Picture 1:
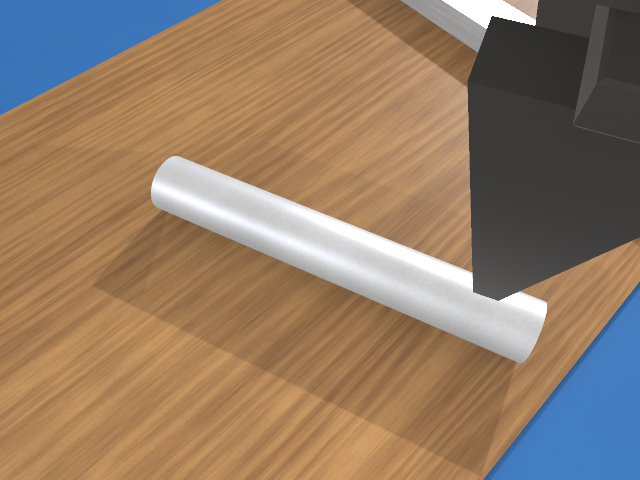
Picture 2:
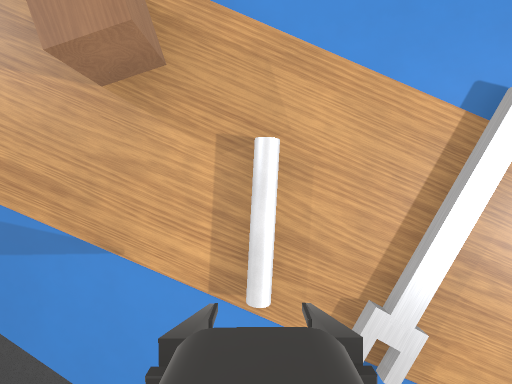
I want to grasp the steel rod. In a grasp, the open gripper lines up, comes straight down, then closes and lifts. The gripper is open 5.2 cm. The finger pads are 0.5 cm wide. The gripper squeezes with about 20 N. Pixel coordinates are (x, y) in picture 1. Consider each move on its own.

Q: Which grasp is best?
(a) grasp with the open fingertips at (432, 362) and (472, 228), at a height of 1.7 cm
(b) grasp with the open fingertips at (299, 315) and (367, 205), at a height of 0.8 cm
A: (b)
